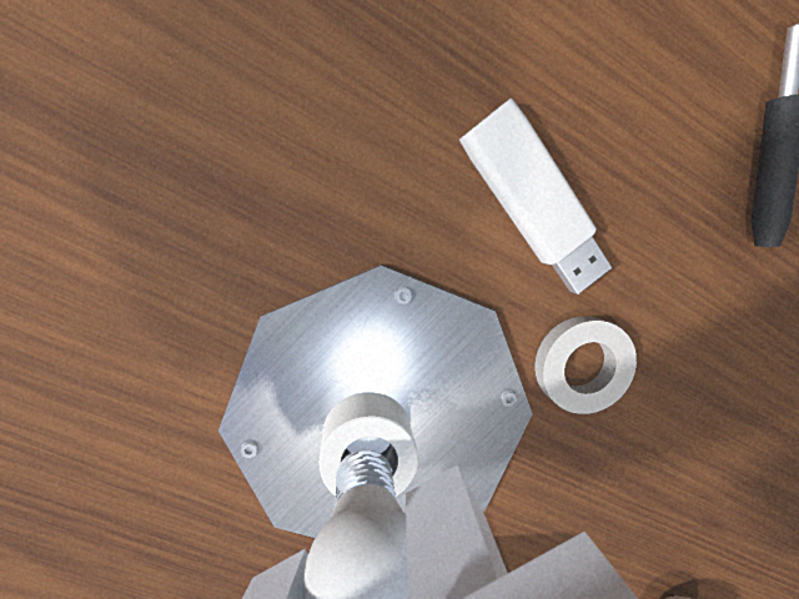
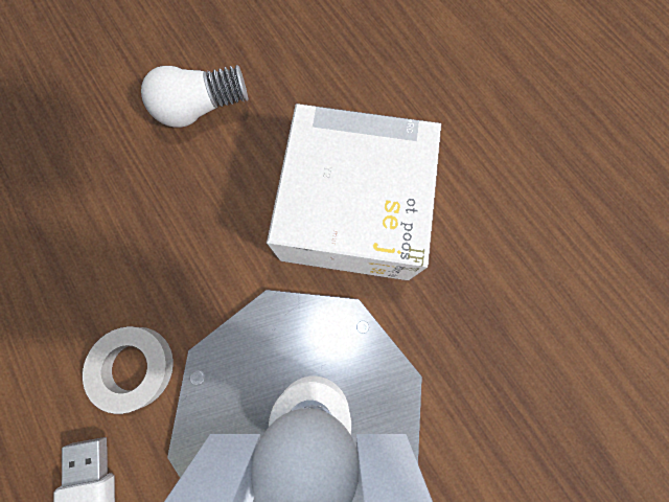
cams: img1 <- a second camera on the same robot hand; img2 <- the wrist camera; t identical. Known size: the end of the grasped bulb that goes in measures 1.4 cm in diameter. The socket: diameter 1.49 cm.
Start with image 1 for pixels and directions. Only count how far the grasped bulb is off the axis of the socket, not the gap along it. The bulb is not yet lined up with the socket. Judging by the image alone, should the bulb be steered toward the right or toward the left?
Toward the right
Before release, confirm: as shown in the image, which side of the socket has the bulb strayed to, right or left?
Left
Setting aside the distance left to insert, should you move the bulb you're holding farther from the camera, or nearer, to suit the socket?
Nearer
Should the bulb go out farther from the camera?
No
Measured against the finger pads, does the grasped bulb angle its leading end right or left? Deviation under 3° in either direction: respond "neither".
neither
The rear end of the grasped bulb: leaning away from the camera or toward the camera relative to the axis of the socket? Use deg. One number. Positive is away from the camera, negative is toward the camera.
0
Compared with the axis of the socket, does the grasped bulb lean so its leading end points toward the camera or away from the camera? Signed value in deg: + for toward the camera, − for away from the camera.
0
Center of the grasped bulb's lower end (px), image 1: (364, 473)
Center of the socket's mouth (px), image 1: (369, 462)
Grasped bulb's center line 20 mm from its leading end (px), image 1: (367, 535)
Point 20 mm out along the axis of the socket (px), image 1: (373, 519)
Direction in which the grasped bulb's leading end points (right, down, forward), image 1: [-0.12, -0.20, 0.97]
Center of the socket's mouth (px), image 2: (309, 426)
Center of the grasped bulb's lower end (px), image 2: (314, 429)
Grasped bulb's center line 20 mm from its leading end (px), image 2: (309, 452)
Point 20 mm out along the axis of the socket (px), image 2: (303, 447)
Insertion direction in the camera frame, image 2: [0.00, 0.23, 0.97]
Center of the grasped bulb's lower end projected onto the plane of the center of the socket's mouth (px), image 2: (315, 426)
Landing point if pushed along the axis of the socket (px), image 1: (363, 465)
